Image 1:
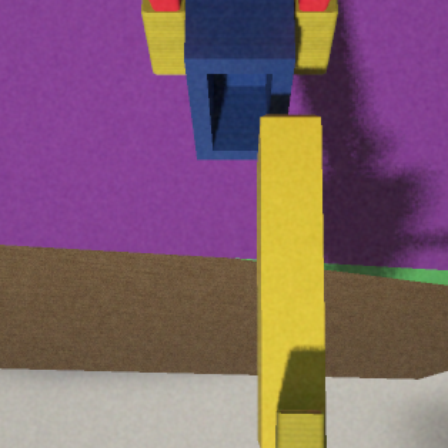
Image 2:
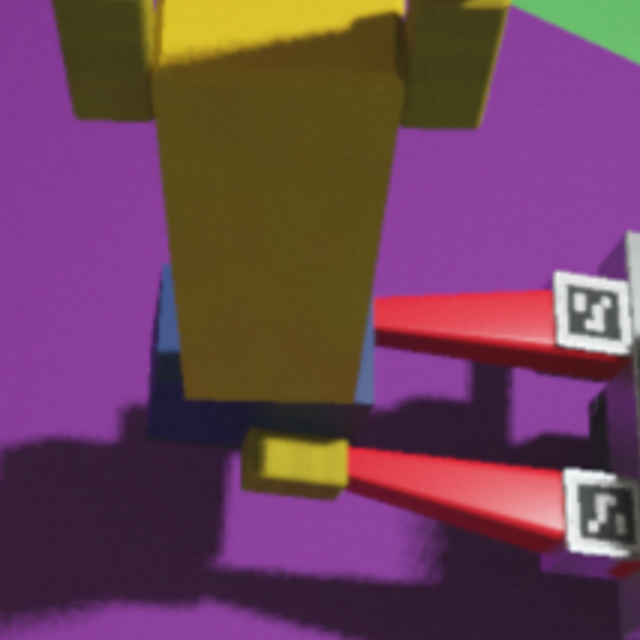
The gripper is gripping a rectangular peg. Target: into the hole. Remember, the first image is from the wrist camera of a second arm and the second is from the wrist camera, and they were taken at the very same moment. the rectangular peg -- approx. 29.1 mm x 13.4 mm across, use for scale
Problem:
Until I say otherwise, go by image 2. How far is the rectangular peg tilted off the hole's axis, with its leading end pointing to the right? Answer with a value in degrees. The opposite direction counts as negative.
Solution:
9

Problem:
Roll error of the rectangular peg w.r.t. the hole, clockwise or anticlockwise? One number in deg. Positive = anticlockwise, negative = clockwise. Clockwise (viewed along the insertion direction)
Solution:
0

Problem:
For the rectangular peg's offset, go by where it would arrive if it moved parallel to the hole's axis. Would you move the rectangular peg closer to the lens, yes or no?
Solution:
No

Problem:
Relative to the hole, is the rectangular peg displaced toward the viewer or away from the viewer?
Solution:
Toward the viewer
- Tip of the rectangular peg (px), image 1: [285, 140]
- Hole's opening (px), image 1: [239, 116]
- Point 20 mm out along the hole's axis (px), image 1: [239, 188]
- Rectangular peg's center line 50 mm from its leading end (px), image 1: [287, 341]
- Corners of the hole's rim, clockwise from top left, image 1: [206, 74], [272, 74], [266, 150], [212, 150]
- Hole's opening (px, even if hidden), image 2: [268, 333]
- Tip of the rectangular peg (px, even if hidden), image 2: [270, 370]
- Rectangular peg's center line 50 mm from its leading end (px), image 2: [275, 179]
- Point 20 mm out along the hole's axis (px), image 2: [289, 269]
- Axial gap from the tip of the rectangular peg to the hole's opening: 7 mm
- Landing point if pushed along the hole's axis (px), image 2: [264, 388]
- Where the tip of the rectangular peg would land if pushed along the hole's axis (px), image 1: [285, 117]

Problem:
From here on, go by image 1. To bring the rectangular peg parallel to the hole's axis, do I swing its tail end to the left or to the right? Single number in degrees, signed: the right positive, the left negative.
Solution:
0
